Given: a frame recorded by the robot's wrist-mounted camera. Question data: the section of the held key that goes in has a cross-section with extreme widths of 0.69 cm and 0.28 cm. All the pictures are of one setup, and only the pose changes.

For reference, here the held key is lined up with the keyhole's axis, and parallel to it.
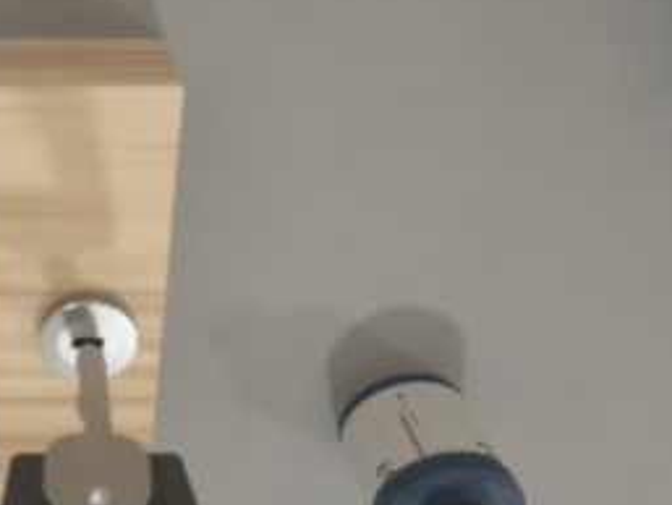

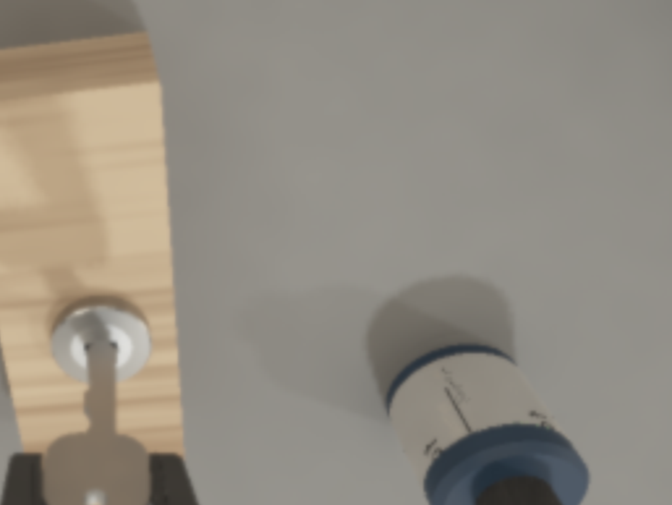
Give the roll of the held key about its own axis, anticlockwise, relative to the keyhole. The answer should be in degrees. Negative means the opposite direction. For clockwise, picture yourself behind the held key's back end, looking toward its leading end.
-5.8

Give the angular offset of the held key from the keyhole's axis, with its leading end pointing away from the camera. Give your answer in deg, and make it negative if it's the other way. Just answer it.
-1.7

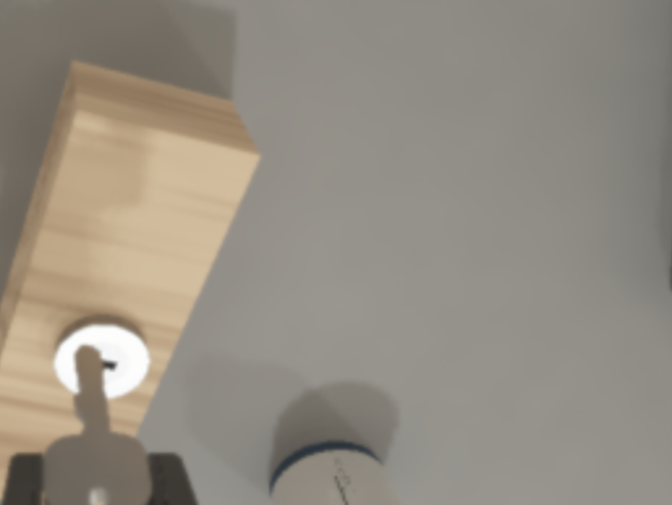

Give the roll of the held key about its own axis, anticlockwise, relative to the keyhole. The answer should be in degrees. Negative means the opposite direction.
18.3

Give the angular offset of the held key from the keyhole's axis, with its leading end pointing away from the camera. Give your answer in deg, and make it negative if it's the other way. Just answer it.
-0.6

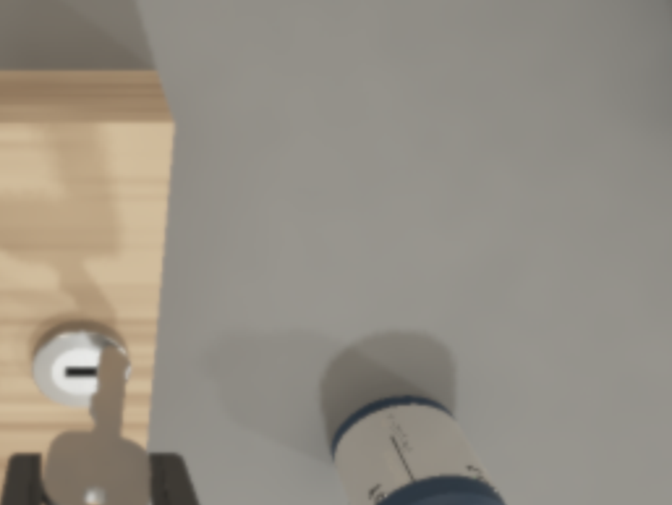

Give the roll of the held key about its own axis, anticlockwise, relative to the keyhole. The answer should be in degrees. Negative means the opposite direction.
-5.3

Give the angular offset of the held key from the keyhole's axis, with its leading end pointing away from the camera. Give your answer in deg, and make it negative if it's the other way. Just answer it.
1.3

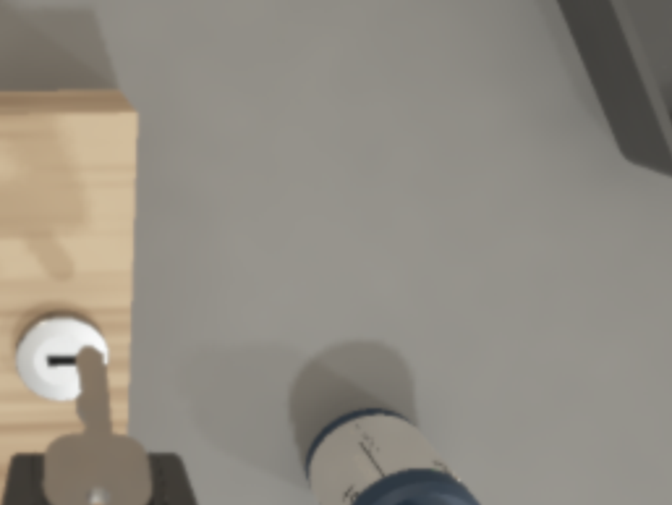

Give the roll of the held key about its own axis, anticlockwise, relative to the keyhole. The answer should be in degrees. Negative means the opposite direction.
0.0

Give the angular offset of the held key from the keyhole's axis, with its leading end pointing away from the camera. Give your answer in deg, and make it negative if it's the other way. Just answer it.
-10.8

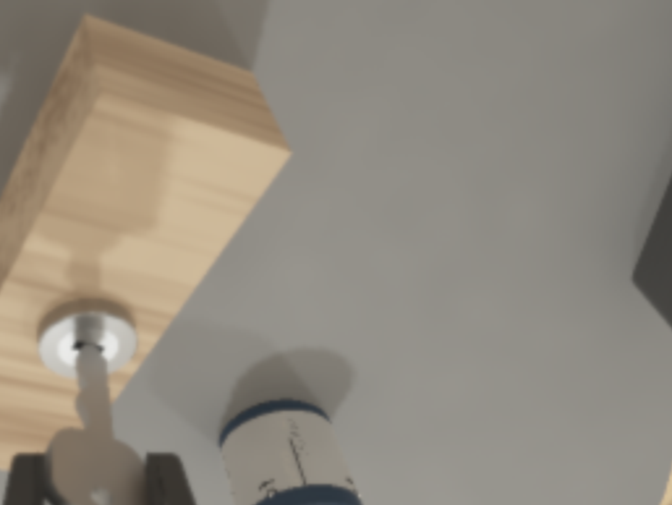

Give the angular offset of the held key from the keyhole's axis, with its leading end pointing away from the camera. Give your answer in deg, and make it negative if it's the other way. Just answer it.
10.7

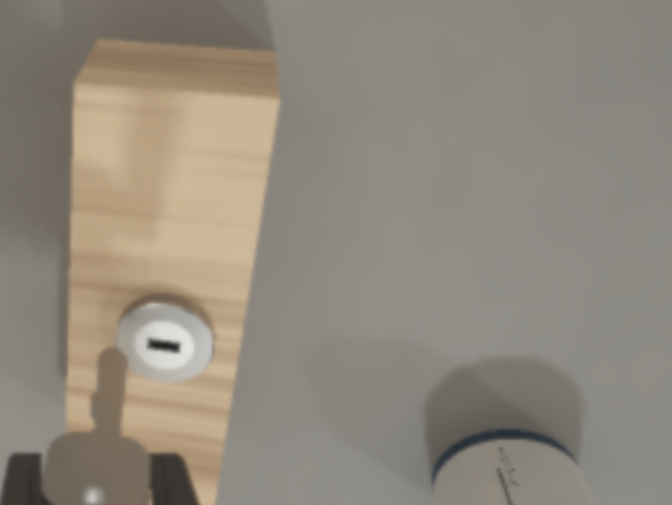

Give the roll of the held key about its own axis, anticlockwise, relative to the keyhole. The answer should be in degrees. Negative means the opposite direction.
0.4

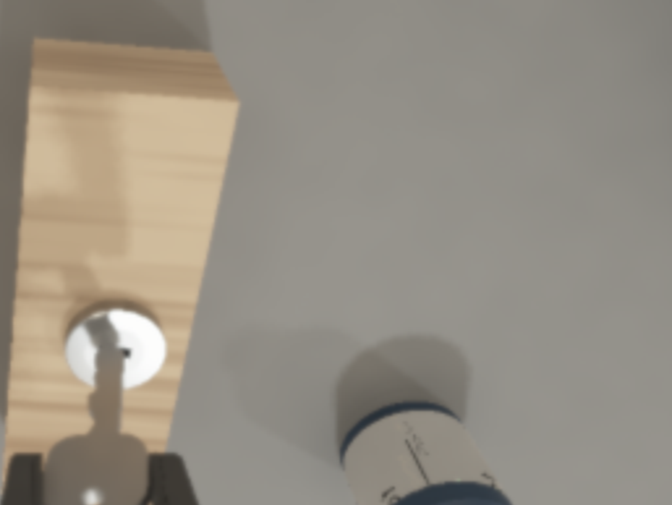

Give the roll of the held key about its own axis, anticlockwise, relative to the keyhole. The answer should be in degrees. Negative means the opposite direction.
15.5

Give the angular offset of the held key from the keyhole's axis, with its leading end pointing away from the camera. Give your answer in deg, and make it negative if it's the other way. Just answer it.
-0.4
